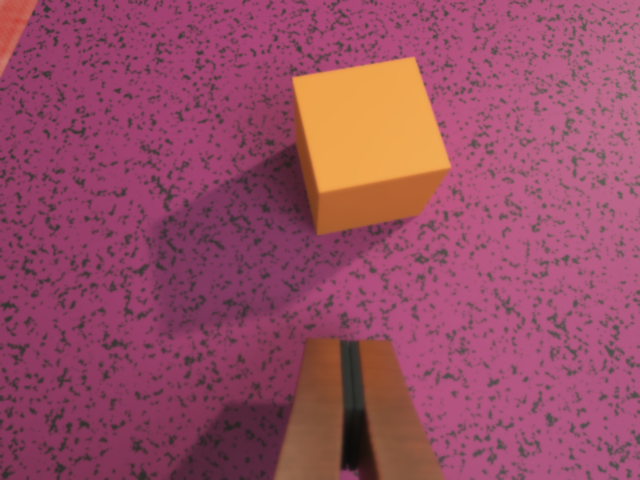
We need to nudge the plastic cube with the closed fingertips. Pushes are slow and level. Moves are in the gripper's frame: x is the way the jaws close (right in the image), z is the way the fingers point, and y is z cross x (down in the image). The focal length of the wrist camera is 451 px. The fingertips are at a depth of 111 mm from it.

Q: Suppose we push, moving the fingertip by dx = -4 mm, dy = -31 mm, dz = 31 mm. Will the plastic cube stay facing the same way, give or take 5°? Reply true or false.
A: false

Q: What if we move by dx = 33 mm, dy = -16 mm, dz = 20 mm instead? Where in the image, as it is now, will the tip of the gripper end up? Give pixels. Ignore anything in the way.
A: [469, 276]

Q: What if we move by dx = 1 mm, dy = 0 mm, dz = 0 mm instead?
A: [351, 370]
